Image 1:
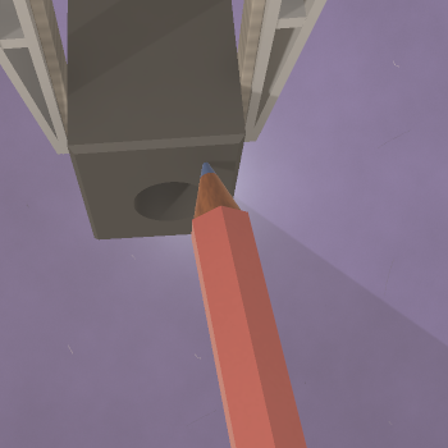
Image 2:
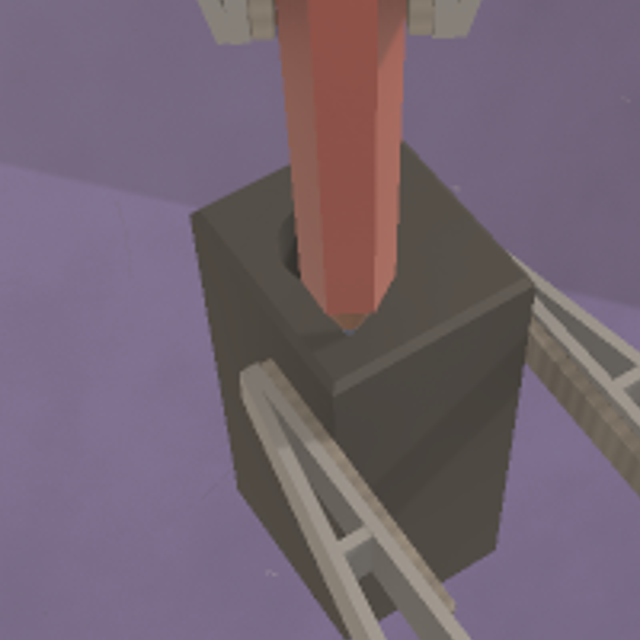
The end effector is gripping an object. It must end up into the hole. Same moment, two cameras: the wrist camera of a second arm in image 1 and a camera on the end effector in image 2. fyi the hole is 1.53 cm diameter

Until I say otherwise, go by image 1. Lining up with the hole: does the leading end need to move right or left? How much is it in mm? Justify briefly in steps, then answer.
Leading end at (205,164), hole at (170,202)
Gap along the axis ≈ 0.2 mm
Pushed straight in, it lands at (205,163)
Its miss has a component of 37.4 px right
Scale that way ≈ 5.18 px/mm
Offset = 37.4 / 5.18 = 7.2 mm
=> left, 7.2 mm
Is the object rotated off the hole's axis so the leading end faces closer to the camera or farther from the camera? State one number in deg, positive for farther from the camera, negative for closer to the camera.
8
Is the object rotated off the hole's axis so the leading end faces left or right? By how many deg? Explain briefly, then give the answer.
Leading end at (205,164)
50 mm back along its center line: (263,429)
If it were straight, that would be at (228,441)
The difference has a component of 33.0 px right
At about 6.77 px/mm, that's 33.0 / 6.77 = 4.9 mm
Its tail end leans asin(4.9 / 50) = 6° that way, so its leading end points left
=> left, 6 degrees
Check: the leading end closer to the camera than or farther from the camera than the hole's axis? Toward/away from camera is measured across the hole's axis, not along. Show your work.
Image 1: leading end at (205,164), hole at (170,202)
Image 2: leading end at (349,331), hole at (335,241)
Let g be the gap along the axis, d the offset away from image 1's camera, and s the offset to the right in image 1
s ≈ 7.2 mm
In image 1 it looks -6.3 mm out along the axis: 0.86 g + 0.5 d - 0.02 s = -6.3
In image 2 it looks 1.3 mm across the axis (right is positive): -0.56 d - 0.83 s = 1.3
Solving: g = 0.4 mm, d = -13.0 mm
=> closer
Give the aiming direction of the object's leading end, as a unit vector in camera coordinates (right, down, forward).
[-0.12, -0.89, 0.44]
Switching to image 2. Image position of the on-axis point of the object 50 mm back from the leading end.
(343,84)
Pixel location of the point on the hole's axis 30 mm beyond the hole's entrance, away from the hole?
(328,65)
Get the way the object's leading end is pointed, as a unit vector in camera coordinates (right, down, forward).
[0.02, 0.34, 0.94]
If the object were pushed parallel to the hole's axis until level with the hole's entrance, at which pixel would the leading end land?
(349,332)
